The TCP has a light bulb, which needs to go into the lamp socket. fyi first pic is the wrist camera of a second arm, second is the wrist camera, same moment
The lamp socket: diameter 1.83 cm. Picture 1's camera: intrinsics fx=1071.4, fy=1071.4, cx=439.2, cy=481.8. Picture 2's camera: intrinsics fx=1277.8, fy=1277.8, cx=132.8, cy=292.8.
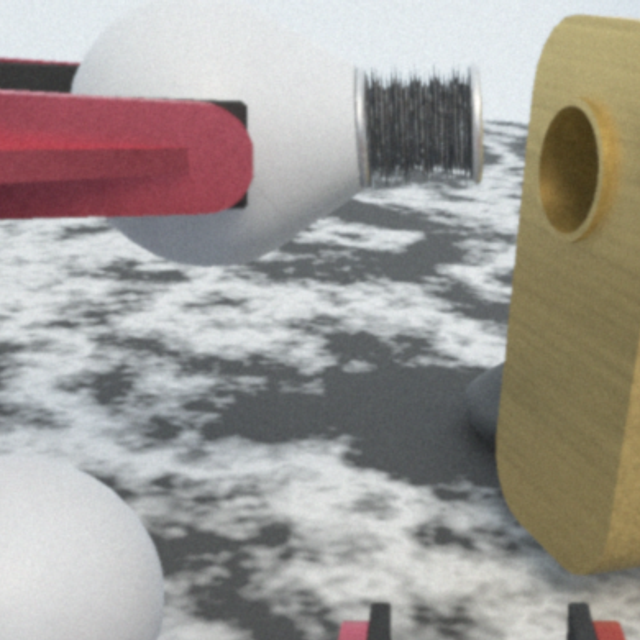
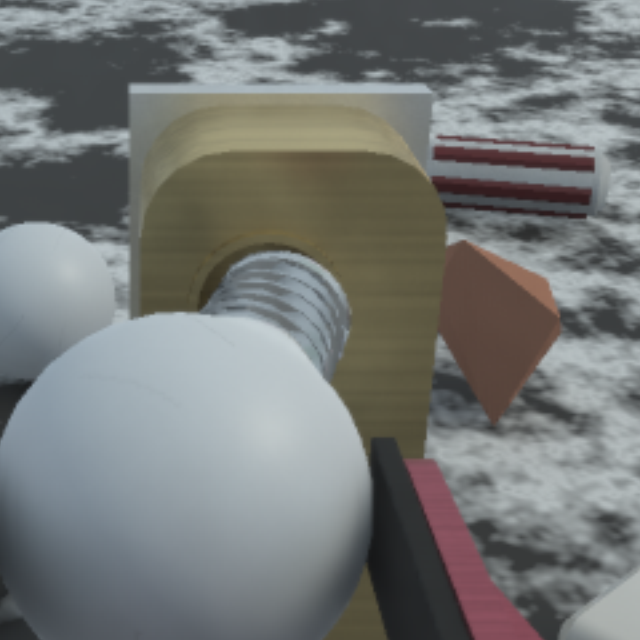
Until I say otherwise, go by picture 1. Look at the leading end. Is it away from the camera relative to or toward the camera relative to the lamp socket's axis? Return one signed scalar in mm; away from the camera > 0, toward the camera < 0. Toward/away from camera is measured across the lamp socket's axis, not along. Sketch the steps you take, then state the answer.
Picture 1: leading end at (480, 123), lamp socket at (567, 170)
Picture 2: leading end at (284, 309), lamp socket at (266, 306)
Let g be the gap along the axis, d the offset away from picture 1's camera, and s the offset downward in picture 1
s ≈ -6.2 mm
In picture 1 it looks 12.4 mm out along the axis: 0.88 g + 0.48 d + 0.01 s = 12.4
In picture 2 it looks 2.1 mm across the axis (right is positive): -0.99 d - 0.1 s = 2.1
Solving: g = 15.0 mm, d = -1.5 mm
Answer: -1.5
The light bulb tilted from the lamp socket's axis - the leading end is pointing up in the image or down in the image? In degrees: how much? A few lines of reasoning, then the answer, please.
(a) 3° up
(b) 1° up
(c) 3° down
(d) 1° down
Leading end at (480, 123)
30 mm back along its center line: (266, 132)
If it were straight, that would be at (269, 118)
The difference has a component of 13.1 px down in the image
At about 7.82 px/mm, that's 13.1 / 7.82 = 1.7 mm
Its rear end leans asin(1.7 / 30) = 3° that way, so its leading end points up in the image
Answer: a
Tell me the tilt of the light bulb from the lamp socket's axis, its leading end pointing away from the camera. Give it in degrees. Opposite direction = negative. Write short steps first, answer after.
If it were straight, the light bulb would be seen about 66° from end-on
It's seen about 87° from end-on
Its rear end leans 87 - 66 = 21° away from the camera, so its leading end points toward the camera
Answer: -21
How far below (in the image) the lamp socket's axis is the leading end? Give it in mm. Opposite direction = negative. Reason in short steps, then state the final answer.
Leading end at (480, 123), lamp socket at (567, 170)
Gap along the axis ≈ 15.0 mm
Pushed straight in, it lands at (574, 126)
Its miss has a component of 44.5 px up in the image
Scale that way ≈ 7.16 px/mm
Offset = 44.5 / 7.16 = 6.2 mm
Answer: -6.2
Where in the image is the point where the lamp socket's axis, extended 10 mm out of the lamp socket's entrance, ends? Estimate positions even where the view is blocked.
(506, 170)
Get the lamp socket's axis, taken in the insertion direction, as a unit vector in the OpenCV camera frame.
[0.93, -0.10, 0.37]
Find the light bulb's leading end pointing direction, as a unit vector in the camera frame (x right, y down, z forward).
[1.00, -0.04, 0.00]
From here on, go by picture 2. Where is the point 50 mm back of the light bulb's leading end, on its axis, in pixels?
(137, 581)
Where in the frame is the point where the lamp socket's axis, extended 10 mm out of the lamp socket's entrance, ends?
(273, 339)
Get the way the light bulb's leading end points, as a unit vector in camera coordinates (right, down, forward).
[0.36, -0.47, 0.81]
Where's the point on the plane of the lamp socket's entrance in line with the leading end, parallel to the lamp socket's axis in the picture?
(272, 262)
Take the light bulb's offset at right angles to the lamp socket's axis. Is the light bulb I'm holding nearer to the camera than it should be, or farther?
It's nearer than it should be.
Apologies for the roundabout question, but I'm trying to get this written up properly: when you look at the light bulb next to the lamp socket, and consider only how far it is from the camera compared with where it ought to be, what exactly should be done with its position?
Move it farther from the camera
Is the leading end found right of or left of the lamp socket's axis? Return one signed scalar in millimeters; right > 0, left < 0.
2.2
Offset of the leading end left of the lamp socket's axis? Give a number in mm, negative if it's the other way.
-2.2
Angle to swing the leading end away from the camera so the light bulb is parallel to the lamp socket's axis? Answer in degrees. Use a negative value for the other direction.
1
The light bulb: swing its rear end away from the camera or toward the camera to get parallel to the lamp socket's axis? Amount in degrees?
Toward, 1°
